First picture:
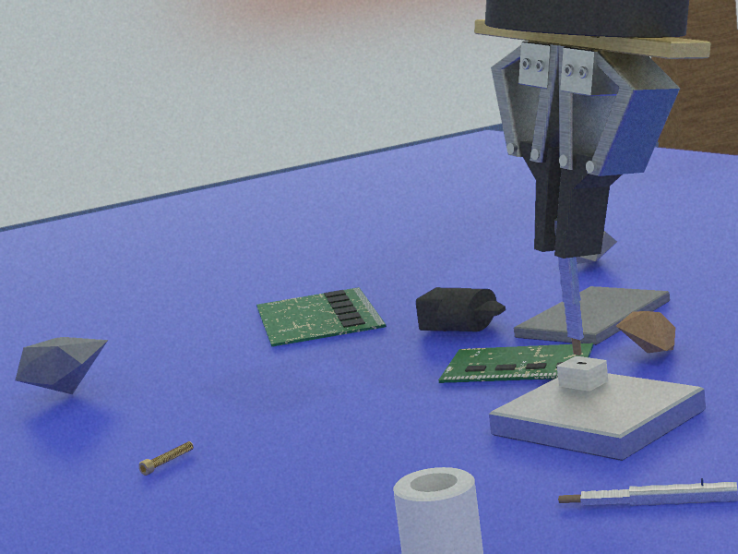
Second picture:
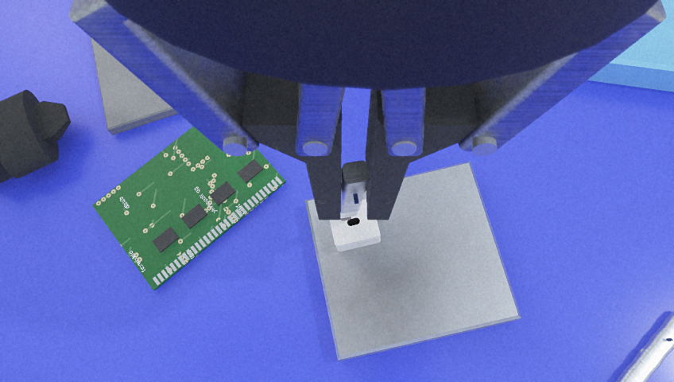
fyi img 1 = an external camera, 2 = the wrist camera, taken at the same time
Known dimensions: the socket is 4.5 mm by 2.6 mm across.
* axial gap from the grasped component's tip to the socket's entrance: 3.4 mm
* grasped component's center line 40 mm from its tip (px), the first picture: [567, 266]

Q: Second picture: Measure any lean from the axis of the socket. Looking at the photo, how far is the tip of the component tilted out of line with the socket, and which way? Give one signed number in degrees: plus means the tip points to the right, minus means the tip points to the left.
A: -5°

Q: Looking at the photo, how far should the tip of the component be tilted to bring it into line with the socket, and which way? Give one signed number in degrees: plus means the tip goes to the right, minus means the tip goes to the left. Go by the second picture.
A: 5°
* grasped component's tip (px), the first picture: [577, 354]
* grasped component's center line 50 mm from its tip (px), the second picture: [353, 182]

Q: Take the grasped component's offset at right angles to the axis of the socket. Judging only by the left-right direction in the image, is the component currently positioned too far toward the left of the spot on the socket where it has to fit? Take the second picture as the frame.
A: Yes

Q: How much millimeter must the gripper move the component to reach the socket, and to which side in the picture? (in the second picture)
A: 2.3 mm to the right
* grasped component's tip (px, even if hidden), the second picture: [345, 217]
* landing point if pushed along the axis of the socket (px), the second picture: [346, 220]

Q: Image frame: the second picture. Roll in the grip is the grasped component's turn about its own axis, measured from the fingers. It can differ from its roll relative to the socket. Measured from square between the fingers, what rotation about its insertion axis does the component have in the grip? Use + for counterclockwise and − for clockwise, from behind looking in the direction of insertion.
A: 10°

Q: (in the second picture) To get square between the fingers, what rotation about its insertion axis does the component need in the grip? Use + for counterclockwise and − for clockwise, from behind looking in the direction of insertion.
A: -10°
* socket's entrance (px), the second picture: [353, 221]

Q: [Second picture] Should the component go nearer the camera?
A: Yes

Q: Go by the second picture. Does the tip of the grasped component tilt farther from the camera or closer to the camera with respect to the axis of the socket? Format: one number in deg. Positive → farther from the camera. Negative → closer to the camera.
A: 8

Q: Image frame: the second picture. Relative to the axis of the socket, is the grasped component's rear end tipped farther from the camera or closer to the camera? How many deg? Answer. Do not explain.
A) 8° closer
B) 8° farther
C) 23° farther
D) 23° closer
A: A
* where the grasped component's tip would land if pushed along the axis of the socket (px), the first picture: [578, 361]
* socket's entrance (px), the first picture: [581, 363]
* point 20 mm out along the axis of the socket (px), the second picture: [349, 203]

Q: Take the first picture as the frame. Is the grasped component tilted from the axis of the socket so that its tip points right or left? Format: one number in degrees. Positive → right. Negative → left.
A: 0
